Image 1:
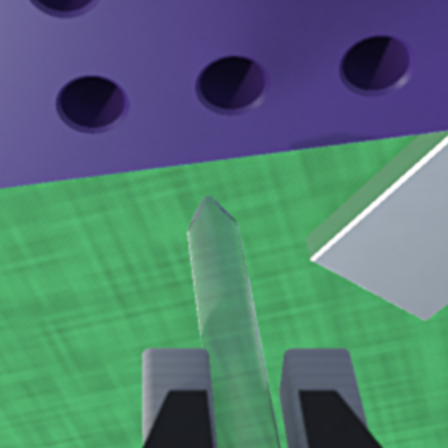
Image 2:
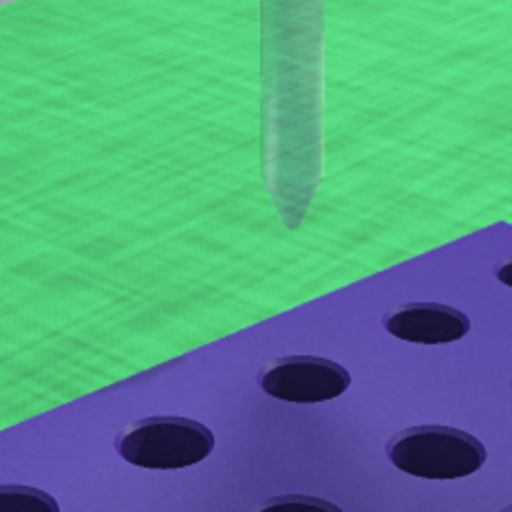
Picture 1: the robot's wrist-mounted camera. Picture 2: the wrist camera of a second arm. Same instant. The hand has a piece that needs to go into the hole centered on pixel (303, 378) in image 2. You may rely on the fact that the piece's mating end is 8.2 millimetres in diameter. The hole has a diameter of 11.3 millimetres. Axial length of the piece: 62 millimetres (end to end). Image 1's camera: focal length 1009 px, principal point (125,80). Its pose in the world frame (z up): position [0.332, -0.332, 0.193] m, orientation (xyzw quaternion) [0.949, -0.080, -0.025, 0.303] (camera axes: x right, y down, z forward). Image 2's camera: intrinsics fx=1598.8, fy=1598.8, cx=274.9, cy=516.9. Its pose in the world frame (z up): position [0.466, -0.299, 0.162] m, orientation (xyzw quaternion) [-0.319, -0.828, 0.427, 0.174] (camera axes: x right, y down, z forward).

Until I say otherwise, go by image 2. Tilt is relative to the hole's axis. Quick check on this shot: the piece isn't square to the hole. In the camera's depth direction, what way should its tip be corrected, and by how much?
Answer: Toward the camera, 2.2°
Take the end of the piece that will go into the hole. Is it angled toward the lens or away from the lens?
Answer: Away from the lens
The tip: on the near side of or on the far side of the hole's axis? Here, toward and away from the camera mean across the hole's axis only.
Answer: Far side
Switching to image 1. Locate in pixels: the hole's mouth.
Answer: (232,85)
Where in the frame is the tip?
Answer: (208,200)
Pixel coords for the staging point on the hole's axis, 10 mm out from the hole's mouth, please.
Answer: (238,121)
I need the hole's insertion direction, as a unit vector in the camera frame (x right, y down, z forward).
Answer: [0.00, -0.58, 0.81]
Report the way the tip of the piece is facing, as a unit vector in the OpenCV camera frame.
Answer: [-0.04, -0.56, 0.83]
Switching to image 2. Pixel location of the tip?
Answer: (292,225)
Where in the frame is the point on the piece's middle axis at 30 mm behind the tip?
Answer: (292,7)
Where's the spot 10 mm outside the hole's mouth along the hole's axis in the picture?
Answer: (305,313)
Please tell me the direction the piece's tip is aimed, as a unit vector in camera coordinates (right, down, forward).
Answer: [0.01, 0.80, 0.60]
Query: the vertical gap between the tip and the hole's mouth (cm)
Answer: 1.72 cm
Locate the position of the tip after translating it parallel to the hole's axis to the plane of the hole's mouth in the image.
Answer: (289,337)
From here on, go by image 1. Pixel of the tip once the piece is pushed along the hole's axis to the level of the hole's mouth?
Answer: (202,135)
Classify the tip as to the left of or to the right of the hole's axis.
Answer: Left
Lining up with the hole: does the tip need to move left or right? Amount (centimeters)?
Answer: Right, 0.64 cm
